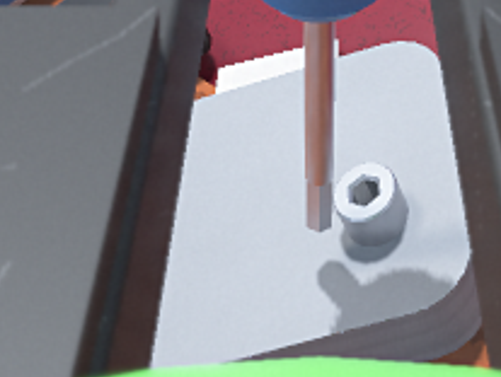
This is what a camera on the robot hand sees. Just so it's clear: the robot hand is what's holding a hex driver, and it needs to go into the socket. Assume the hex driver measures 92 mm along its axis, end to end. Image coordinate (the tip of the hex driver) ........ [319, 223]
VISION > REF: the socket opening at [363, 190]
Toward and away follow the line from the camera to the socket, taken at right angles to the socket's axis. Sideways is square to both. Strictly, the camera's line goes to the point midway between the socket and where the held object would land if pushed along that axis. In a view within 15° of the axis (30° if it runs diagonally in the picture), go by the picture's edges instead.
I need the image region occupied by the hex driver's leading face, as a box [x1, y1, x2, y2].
[306, 212, 332, 233]
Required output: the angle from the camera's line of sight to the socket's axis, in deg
42
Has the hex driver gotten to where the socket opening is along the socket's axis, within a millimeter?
Yes
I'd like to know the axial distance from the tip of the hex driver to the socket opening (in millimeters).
1
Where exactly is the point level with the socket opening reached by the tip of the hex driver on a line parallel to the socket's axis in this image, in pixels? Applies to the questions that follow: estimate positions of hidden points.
[321, 226]
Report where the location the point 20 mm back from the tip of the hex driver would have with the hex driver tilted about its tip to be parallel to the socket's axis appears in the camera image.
[276, 143]
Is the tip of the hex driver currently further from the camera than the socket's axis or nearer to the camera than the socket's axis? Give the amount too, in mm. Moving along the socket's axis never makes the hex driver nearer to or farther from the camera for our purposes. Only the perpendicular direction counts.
2 mm nearer
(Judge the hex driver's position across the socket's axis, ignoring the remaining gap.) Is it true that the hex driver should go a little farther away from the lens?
Yes
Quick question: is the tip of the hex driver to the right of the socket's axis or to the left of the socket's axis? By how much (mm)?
9 mm left
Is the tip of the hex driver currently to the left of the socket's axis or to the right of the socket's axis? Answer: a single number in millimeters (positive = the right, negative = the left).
-9
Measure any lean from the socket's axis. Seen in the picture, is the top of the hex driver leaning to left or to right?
right
